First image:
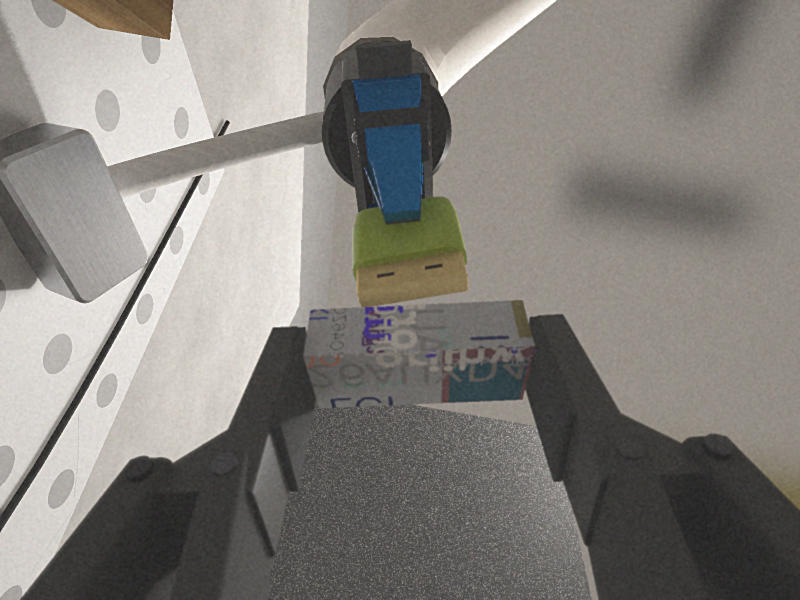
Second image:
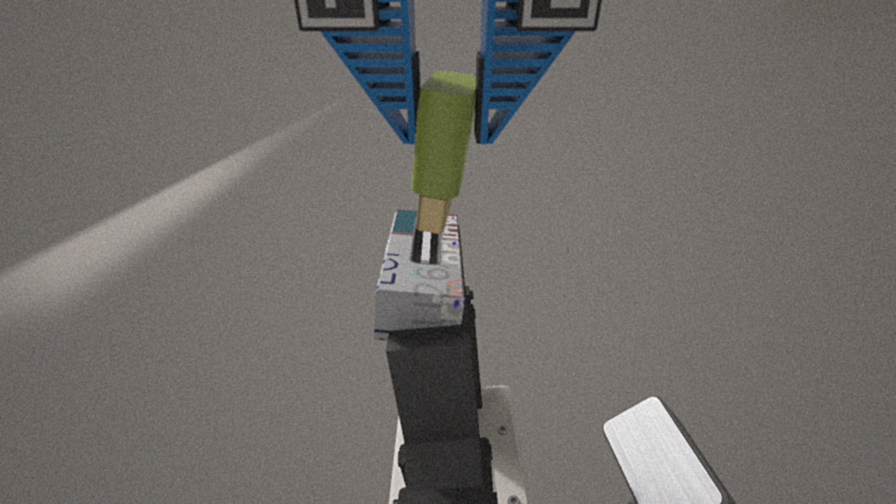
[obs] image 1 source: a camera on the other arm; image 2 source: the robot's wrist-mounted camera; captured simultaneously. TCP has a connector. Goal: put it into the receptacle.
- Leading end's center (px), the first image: (412, 291)
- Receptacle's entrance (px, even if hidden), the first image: (434, 329)
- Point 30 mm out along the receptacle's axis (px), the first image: (428, 258)
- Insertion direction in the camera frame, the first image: [0.02, 0.71, -0.70]
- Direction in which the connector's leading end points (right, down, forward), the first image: [0.07, 0.72, -0.69]
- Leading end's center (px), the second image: (436, 207)
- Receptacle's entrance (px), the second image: (426, 238)
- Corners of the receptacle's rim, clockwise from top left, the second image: (416, 216), (439, 218), (439, 264), (410, 262)
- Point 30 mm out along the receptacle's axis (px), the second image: (435, 146)
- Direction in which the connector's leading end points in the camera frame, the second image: [-0.13, 0.85, 0.51]
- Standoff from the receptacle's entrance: 13.3 mm
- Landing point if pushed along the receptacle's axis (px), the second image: (432, 246)
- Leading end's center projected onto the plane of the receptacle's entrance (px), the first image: (414, 325)
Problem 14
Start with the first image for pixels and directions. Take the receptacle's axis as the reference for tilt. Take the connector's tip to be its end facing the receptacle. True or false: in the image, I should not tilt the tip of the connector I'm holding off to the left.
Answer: False
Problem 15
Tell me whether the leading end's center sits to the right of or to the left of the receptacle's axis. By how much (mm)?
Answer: 5.5 mm left
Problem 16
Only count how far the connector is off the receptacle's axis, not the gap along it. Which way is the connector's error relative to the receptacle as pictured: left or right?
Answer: Left
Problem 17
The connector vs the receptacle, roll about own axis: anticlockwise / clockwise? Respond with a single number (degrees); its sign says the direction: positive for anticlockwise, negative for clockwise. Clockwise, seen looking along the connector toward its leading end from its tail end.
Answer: -7
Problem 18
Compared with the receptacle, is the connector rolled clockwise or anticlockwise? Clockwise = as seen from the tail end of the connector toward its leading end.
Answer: Clockwise
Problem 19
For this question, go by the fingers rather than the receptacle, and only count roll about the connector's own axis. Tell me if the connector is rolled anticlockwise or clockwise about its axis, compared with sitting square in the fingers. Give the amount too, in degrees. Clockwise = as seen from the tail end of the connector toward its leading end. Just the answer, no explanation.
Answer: 6° clockwise
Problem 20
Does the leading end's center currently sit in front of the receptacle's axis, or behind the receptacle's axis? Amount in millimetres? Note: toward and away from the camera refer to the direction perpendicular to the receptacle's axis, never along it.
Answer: 2.2 mm in front
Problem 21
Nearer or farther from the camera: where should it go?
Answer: farther
